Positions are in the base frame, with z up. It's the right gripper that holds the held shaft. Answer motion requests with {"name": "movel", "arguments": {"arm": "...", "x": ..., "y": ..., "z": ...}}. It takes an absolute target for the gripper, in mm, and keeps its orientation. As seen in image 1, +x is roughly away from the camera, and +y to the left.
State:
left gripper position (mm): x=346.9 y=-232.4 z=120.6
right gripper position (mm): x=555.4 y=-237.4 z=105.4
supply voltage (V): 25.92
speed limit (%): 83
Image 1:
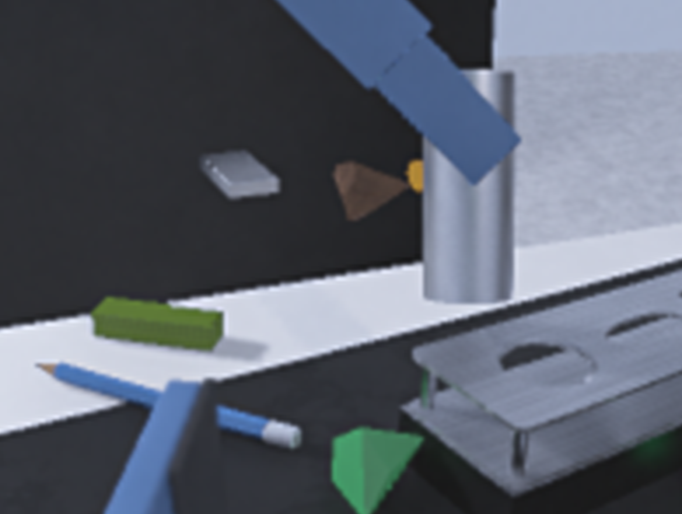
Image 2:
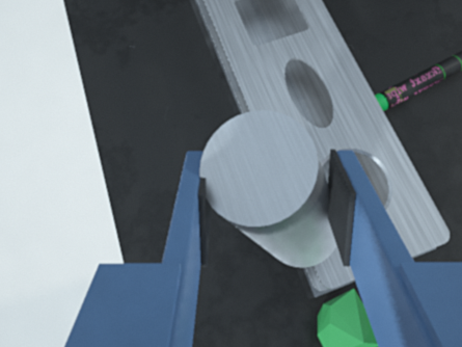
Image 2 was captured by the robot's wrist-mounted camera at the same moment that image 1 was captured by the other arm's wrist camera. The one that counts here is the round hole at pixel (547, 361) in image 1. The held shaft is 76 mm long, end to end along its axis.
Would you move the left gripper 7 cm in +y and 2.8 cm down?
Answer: {"name": "movel", "arguments": {"arm": "left", "x": 346.9, "y": -162.4, "z": 92.6}}
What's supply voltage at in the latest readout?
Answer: 25.92 V
